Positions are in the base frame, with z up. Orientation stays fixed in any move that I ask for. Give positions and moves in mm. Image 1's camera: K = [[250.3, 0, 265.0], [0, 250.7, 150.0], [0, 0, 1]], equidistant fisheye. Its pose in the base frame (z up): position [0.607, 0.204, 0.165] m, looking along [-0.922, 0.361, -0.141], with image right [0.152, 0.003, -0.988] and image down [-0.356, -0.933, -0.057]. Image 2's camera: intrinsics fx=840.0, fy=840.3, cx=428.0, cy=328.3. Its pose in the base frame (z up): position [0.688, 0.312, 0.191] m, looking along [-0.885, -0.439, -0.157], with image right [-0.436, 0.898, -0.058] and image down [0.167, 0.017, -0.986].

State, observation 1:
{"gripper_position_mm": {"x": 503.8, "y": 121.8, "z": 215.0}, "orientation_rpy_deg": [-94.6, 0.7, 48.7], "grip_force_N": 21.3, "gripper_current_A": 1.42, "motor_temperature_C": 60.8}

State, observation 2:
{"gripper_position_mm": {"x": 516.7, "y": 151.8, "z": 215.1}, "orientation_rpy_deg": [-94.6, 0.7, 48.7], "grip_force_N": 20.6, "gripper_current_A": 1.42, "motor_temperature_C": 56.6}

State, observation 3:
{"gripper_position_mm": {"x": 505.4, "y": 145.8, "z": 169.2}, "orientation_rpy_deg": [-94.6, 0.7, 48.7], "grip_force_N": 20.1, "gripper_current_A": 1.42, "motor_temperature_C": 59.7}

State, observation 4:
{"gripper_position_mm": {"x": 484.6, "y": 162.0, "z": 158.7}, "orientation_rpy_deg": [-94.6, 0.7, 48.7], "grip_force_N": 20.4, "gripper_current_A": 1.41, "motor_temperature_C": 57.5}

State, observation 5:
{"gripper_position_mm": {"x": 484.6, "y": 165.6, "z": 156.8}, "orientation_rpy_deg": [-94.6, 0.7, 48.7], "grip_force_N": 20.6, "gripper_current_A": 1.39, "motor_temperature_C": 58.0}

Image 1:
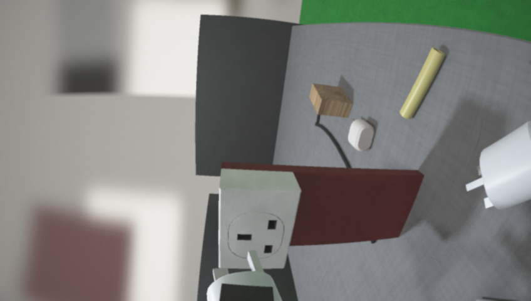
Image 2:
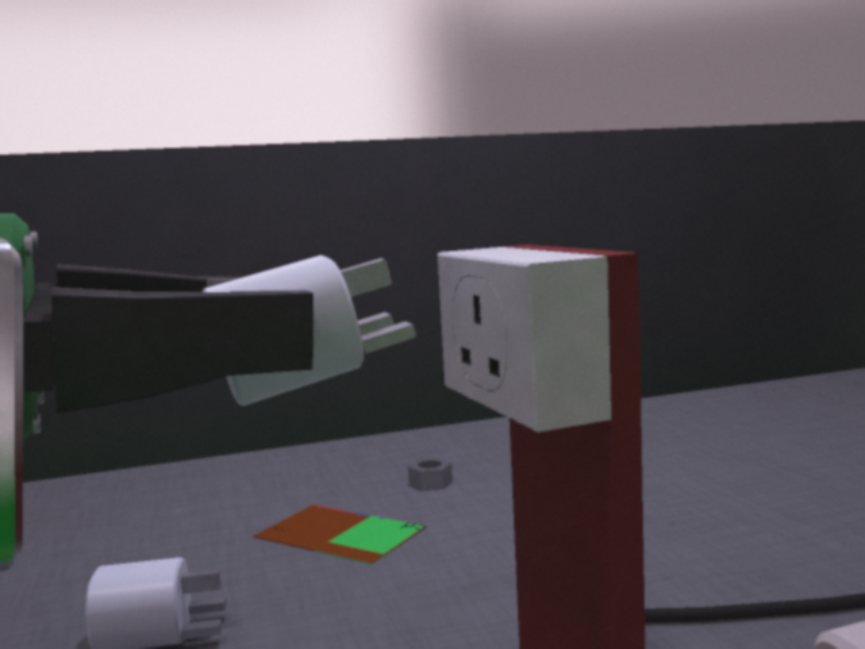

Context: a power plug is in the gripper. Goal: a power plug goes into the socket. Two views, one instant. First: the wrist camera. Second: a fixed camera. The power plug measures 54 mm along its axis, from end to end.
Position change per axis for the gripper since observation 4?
{"x": 0.0, "y": 3.6, "z": -1.9}

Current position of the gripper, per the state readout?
{"x": 484.6, "y": 165.6, "z": 156.8}

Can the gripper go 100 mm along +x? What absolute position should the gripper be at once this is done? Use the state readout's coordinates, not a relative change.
{"x": 584.6, "y": 165.6, "z": 156.8}

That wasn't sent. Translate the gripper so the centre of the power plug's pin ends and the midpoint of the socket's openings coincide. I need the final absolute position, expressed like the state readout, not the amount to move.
{"x": 463.6, "y": 184.3, "z": 141.6}
